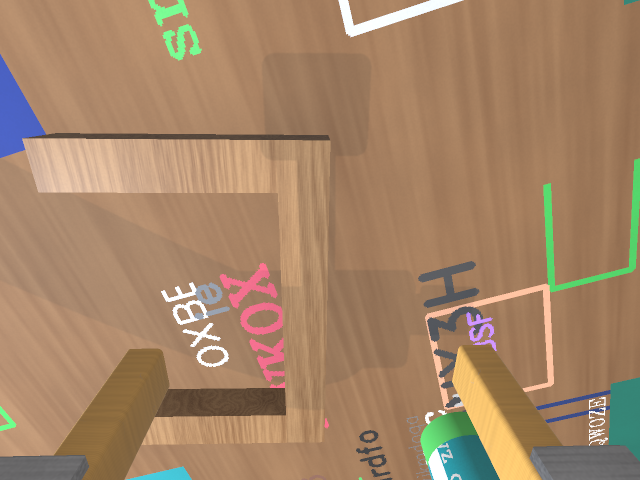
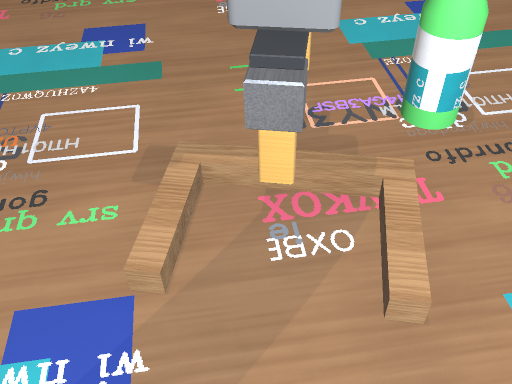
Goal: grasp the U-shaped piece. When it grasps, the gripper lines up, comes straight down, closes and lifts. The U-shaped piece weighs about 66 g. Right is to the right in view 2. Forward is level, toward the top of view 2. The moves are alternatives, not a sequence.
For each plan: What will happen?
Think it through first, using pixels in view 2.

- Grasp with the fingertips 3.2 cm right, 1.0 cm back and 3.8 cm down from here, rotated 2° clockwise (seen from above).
Open fingertips: (333, 232) and (342, 126)
Their height above the table: 1.1 cm
Way in: clear.
The fingers overlap it by 0.7 cm from their tips.
Width at the pads: 1.8 cm
Once gripped, the pads press on it head-on.
Weight: about 66 g
Center of mass: (286, 200), 4.1 cm horizontally from the middle of where it's gripped
The pads can hold that.
Answer: It's held firmly, and lifts cleanly.

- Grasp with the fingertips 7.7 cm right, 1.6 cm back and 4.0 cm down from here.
Open fingertips: (419, 243) and (406, 134)
Their height above the table: 0.8 cm
Way in: a finger hits the bottle at (447, 11).
Answer: A finger hits the bottle on the way in.
